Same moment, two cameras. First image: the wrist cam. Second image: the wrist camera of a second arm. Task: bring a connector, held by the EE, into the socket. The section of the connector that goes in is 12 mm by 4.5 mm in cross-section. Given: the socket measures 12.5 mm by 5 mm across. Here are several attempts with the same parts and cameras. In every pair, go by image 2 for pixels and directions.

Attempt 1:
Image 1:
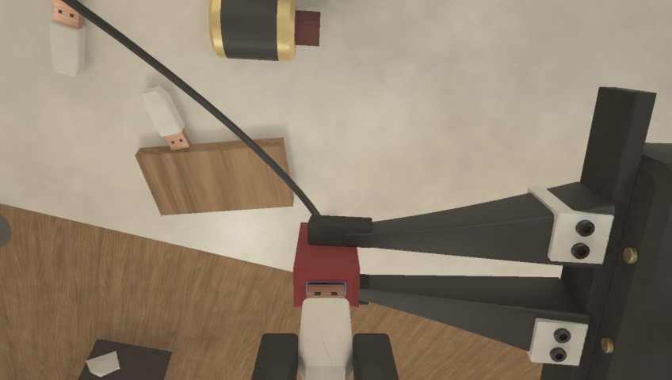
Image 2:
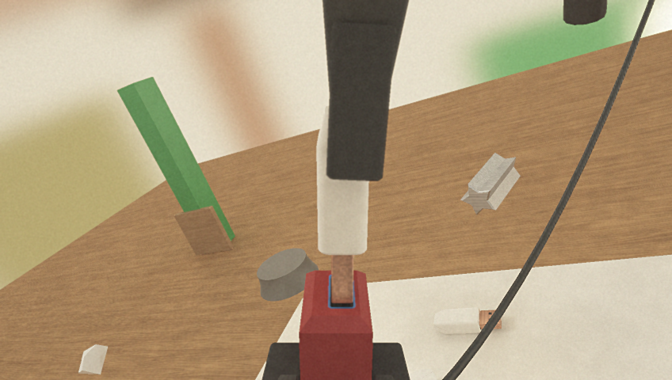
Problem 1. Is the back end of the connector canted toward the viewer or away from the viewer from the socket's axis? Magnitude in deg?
0 degrees

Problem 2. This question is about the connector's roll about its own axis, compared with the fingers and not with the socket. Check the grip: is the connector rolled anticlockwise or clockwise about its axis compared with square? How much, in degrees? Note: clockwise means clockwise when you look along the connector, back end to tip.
0 degrees

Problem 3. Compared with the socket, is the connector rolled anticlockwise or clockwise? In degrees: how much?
0 degrees
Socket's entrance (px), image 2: (341,290)
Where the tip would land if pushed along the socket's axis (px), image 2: (341,290)
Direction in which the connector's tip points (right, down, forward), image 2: [0.00, 0.94, 0.35]
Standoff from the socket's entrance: 0.8 mm

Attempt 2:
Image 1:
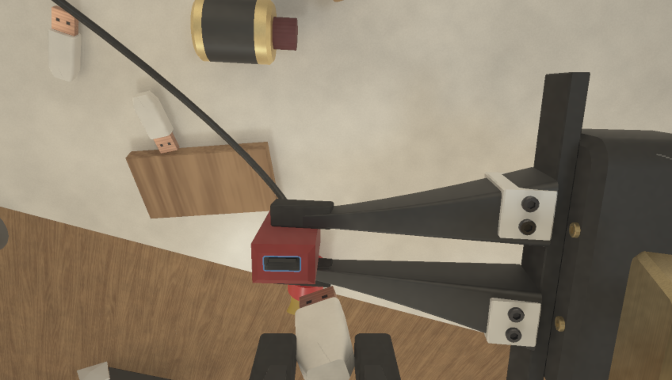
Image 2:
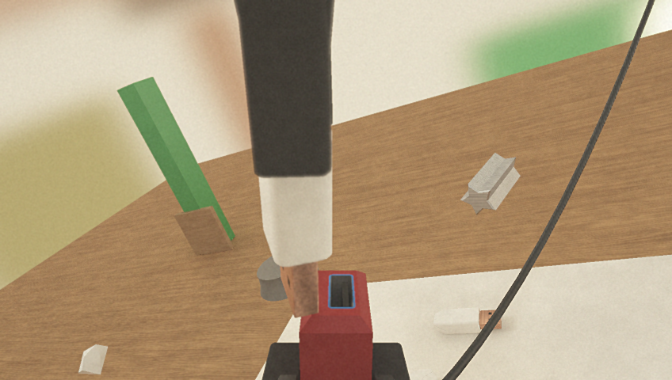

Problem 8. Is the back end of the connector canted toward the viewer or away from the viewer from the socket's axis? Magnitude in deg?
Toward, 6 degrees

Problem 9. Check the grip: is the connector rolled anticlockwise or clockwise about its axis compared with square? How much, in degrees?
Anticlockwise, 18 degrees

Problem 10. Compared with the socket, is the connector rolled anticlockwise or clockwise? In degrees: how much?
Anticlockwise, 18 degrees
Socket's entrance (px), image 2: (341,290)
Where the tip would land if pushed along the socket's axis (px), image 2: (300,328)
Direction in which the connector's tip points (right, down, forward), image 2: [0.00, 0.89, 0.45]
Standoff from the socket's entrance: 7.7 mm

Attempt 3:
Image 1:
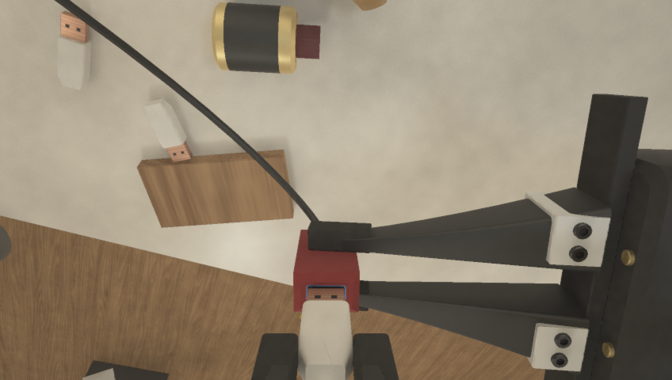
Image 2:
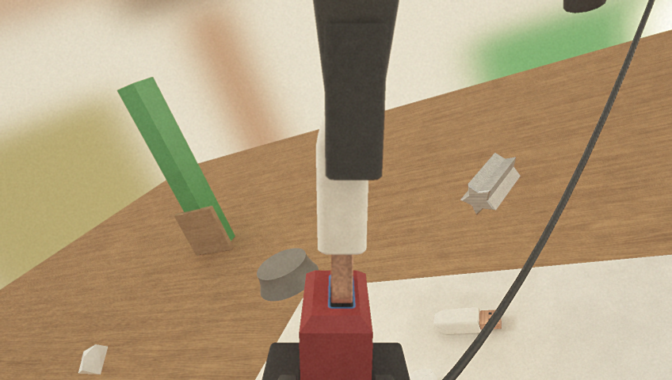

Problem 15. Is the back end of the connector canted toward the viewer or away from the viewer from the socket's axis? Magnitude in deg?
0 degrees

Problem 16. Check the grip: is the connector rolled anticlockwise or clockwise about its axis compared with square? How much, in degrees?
0 degrees

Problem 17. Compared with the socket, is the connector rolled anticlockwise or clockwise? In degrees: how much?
0 degrees
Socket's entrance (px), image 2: (341,290)
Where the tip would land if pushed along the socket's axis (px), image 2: (341,290)
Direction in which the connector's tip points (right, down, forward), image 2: [0.00, 0.94, 0.35]
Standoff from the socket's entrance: 0.8 mm
